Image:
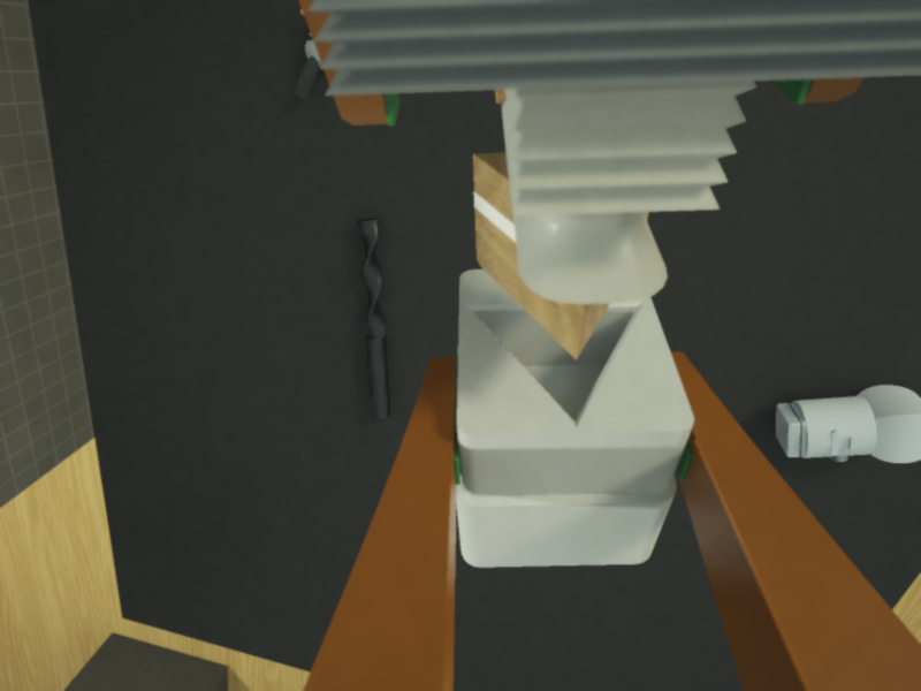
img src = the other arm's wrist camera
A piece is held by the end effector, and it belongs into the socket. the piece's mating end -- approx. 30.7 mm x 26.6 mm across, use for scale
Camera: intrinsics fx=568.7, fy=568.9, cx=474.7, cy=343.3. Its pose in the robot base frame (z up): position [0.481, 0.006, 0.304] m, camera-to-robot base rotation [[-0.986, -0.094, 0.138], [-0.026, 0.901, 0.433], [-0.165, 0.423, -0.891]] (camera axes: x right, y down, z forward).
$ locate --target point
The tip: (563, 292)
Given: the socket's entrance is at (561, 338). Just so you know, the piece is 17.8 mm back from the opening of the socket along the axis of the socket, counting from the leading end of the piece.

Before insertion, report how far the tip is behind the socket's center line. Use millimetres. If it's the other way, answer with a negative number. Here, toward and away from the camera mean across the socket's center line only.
-7.1
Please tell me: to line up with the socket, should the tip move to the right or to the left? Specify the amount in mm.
right, 0.5 mm
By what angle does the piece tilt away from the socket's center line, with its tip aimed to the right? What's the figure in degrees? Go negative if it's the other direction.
0.1
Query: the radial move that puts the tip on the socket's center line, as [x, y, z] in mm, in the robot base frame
[-0.6, -2.3, -6.7]
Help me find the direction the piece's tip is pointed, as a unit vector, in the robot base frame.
[0.00, 0.95, -0.32]
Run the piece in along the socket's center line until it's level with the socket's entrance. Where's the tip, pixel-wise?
(556, 361)
